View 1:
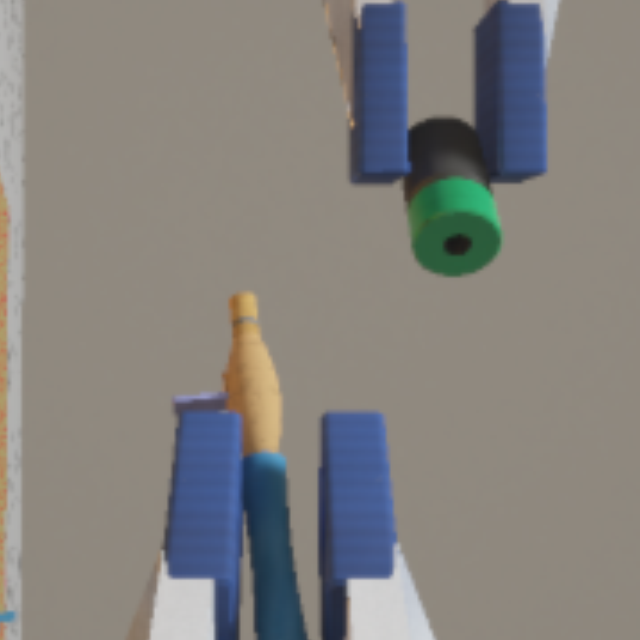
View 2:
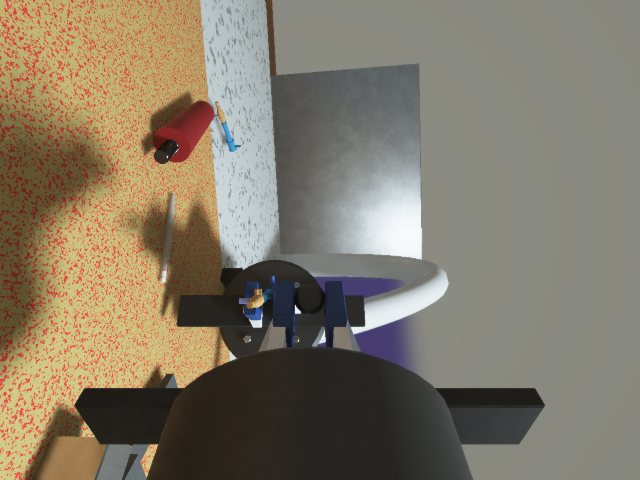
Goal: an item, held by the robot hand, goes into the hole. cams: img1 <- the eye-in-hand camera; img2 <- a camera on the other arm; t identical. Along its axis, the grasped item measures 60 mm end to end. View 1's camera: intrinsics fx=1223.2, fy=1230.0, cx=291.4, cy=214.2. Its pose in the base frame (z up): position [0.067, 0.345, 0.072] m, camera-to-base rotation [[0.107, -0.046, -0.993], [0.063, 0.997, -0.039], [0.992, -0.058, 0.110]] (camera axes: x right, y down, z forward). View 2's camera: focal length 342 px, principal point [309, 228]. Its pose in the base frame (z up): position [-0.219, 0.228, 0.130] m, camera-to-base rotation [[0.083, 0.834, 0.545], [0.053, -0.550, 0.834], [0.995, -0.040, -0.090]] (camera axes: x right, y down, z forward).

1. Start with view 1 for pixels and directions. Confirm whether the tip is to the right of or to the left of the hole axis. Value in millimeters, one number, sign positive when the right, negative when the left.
-30.0
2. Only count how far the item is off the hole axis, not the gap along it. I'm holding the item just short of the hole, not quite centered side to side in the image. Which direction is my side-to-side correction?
Rightward.
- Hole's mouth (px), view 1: [457, 245]
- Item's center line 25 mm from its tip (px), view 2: [261, 298]
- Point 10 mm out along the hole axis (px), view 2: [309, 301]
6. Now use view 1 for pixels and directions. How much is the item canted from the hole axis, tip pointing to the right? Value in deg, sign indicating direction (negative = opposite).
-4.4
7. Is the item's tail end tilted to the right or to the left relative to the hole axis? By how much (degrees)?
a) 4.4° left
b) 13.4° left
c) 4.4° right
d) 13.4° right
c
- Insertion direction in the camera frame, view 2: [0.00, -0.25, -0.97]
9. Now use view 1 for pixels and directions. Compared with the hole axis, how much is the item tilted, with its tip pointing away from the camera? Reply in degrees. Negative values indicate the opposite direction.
-11.0
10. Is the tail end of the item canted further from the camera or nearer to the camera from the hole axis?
Further
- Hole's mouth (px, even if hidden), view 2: [309, 300]
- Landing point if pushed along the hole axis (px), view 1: [242, 238]
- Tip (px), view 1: [242, 299]
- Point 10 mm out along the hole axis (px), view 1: [467, 294]
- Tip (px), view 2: [249, 305]
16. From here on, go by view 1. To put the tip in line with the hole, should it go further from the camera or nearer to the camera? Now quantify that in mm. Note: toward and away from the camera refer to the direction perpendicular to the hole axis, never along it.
5.0 mm further
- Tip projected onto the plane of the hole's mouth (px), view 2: [245, 304]
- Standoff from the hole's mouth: 12.3 mm
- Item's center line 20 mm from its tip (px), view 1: [257, 433]
